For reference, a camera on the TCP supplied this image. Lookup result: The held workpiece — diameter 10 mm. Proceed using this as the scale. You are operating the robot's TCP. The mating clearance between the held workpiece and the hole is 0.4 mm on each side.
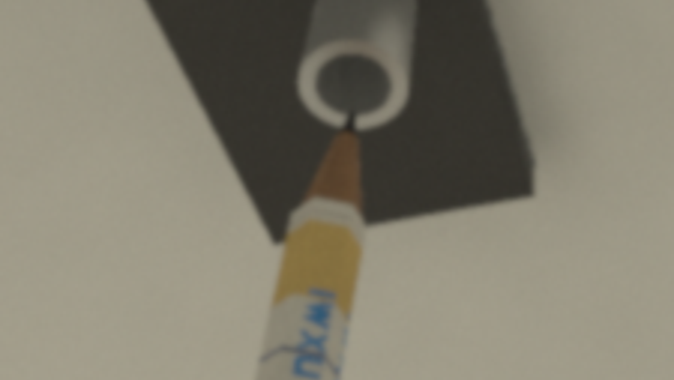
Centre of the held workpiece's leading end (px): (352, 114)
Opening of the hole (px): (353, 85)
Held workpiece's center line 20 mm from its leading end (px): (328, 224)
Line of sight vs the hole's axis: 35°

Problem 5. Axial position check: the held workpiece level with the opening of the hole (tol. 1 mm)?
Yes
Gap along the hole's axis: 0 mm
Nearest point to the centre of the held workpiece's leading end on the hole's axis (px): (353, 86)
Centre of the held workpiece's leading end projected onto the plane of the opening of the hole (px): (352, 113)

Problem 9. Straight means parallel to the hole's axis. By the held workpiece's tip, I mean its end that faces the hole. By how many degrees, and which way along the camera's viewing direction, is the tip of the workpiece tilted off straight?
11° toward the camera

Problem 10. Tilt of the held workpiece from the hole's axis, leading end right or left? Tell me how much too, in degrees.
Right, 2°

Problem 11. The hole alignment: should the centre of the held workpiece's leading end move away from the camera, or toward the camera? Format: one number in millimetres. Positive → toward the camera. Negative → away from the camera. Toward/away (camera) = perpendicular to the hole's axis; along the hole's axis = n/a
+5

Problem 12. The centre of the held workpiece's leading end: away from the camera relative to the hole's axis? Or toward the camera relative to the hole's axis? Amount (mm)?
Away, 5 mm
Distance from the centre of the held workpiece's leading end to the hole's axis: 5 mm
